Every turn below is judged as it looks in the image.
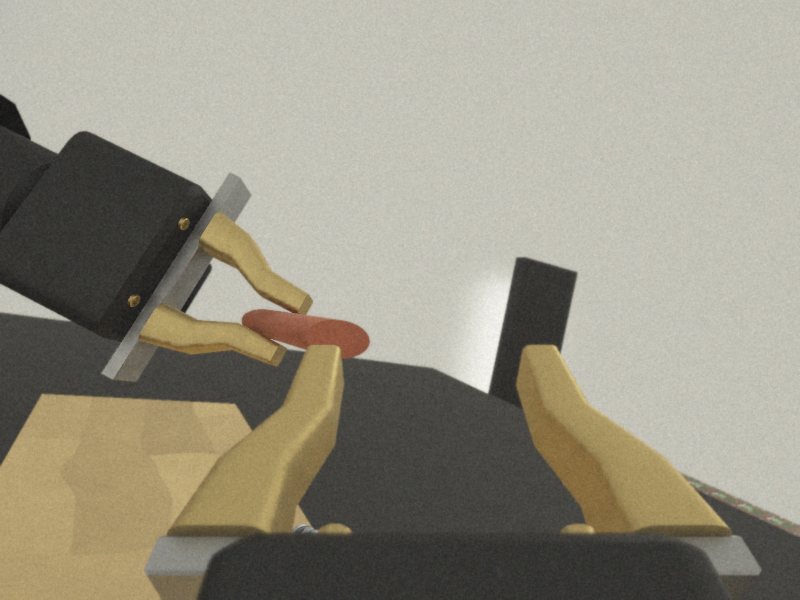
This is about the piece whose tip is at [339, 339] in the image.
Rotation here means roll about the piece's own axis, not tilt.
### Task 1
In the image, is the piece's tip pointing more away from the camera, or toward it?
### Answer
Toward
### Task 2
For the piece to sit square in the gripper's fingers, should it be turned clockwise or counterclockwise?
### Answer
Clockwise
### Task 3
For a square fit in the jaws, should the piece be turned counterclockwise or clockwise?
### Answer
Clockwise
